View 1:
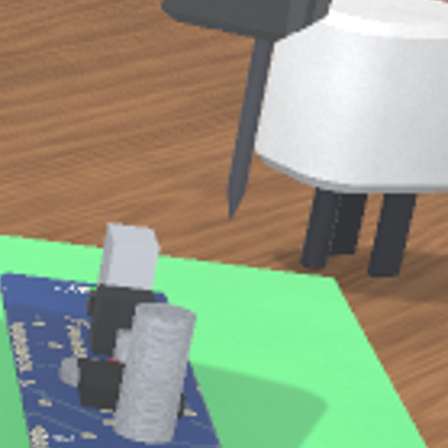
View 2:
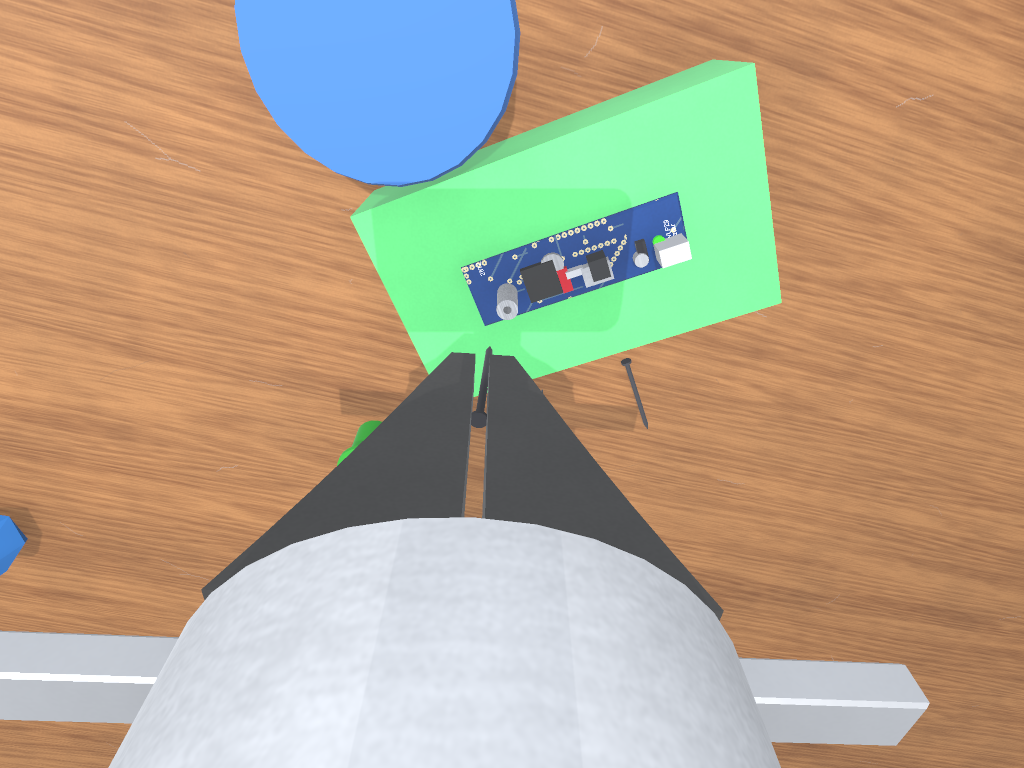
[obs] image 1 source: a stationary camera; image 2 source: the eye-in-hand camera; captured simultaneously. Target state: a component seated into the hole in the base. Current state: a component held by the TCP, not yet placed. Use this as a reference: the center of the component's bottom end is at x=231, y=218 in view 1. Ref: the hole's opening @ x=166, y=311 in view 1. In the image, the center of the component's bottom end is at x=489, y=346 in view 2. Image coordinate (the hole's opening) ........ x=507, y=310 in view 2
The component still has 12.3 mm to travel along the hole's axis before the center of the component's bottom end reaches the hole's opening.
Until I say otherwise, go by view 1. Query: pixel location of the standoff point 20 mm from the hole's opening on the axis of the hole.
x=202, y=123

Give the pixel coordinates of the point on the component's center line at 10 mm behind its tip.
x=249, y=121

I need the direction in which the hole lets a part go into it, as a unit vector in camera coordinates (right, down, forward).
[-0.12, 0.90, 0.42]

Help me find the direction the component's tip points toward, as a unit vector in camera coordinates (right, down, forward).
[-0.10, 0.88, 0.46]

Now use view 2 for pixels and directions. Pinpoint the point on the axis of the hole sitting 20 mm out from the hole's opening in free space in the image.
x=507, y=340

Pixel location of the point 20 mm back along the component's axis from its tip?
x=484, y=382

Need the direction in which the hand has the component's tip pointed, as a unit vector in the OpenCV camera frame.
[0.04, -0.52, 0.86]

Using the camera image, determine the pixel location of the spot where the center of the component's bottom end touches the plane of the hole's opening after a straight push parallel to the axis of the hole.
x=491, y=327

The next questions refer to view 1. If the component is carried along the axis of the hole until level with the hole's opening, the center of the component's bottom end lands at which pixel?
x=207, y=334

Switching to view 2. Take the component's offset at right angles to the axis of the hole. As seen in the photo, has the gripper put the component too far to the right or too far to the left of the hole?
It has put it too far to the left.

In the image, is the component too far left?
Yes

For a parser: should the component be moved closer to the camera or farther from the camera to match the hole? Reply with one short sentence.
It should be moved closer to the camera.

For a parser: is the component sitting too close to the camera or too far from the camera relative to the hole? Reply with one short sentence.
It is too far from the camera.

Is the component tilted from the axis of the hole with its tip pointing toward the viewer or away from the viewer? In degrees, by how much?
0°

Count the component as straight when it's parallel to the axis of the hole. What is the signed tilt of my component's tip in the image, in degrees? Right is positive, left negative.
3°

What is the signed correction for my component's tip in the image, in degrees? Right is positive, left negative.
-3°

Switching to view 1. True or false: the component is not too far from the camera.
True
